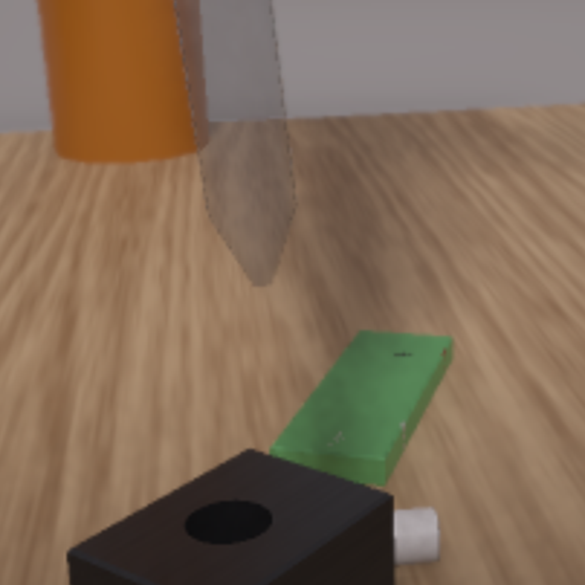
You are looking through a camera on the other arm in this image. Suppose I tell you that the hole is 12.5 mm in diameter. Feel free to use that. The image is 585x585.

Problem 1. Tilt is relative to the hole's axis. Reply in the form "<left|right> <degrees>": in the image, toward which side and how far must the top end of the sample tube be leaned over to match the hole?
right 4
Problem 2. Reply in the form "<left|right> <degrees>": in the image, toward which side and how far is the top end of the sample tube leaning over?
left 4
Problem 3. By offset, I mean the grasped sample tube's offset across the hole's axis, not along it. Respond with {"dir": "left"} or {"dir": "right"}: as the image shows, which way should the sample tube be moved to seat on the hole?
{"dir": "left"}
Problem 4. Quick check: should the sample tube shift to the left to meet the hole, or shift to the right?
It should shift to the left.
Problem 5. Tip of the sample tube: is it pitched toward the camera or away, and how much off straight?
Away, 5°
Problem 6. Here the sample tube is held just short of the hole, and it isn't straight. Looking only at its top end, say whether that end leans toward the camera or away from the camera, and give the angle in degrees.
Toward the camera, 5°
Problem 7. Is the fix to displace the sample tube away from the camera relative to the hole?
No
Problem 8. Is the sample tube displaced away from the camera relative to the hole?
Yes
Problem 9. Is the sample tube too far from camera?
Yes
